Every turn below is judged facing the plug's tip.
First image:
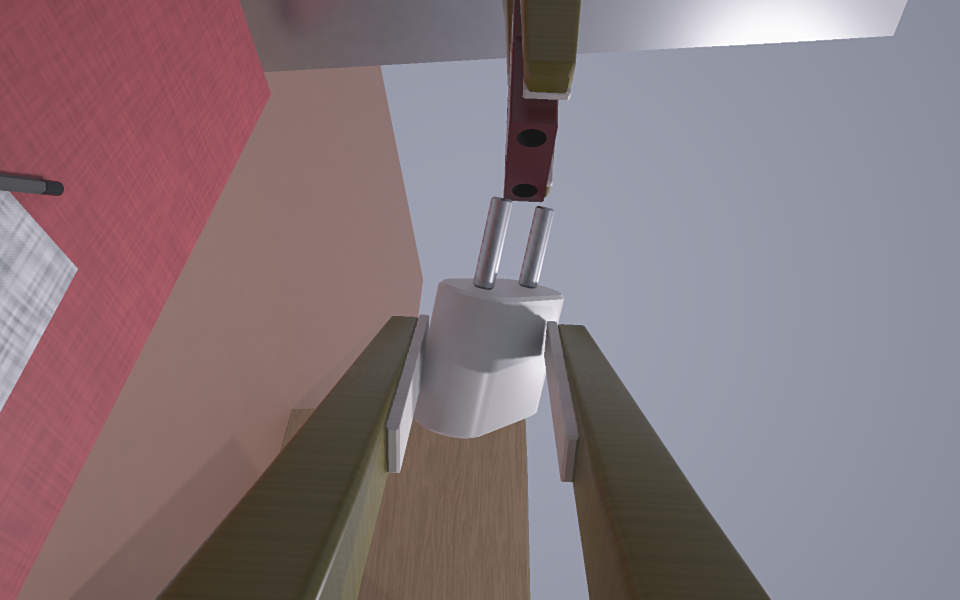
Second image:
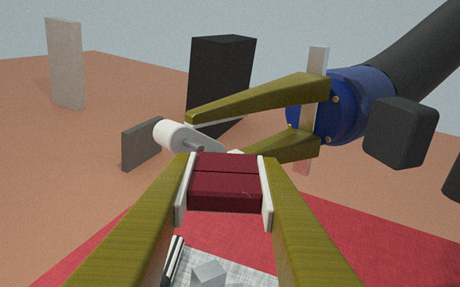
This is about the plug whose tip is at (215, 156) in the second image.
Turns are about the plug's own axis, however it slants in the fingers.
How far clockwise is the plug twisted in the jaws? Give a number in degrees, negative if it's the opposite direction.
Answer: 32
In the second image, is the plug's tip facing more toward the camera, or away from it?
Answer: toward
